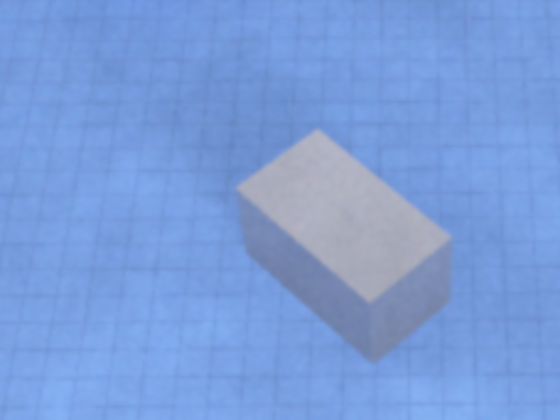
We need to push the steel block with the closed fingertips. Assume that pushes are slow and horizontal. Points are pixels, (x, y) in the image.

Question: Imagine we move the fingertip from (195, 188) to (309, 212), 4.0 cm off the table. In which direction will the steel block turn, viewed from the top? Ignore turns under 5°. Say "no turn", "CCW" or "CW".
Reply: no turn
